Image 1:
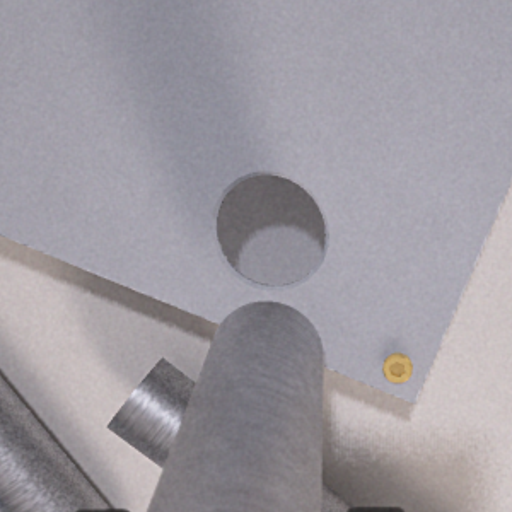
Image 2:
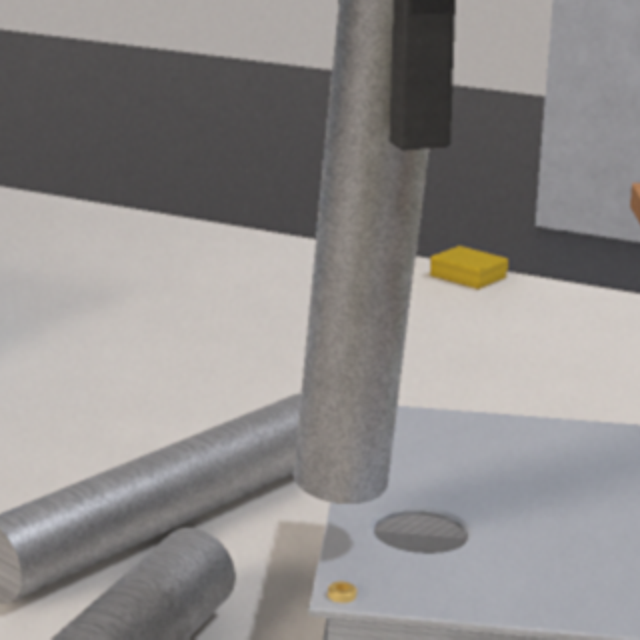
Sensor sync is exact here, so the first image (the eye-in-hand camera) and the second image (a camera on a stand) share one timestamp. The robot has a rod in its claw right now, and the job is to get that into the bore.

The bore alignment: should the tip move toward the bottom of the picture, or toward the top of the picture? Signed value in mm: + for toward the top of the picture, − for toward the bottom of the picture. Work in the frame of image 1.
18
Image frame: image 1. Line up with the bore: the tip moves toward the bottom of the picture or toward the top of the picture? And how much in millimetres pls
Up, 18 mm
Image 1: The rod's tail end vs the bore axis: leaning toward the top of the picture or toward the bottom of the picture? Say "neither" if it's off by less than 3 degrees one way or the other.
neither
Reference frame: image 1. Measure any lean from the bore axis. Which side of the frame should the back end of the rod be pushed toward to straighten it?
Left
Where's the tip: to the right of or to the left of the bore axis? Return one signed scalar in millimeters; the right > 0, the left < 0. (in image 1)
1
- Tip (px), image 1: [268, 356]
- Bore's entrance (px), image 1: [270, 232]
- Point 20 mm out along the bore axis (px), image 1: [246, 257]
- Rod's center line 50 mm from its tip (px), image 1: [245, 473]
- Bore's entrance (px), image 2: [421, 529]
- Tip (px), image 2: [340, 477]
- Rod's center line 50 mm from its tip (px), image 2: [366, 241]
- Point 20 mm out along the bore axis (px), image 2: [426, 435]
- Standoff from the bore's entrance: 13 mm
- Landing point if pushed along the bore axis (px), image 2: [337, 540]
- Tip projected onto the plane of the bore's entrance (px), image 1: [281, 333]
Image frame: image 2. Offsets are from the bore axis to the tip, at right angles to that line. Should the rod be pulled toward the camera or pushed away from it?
pushed
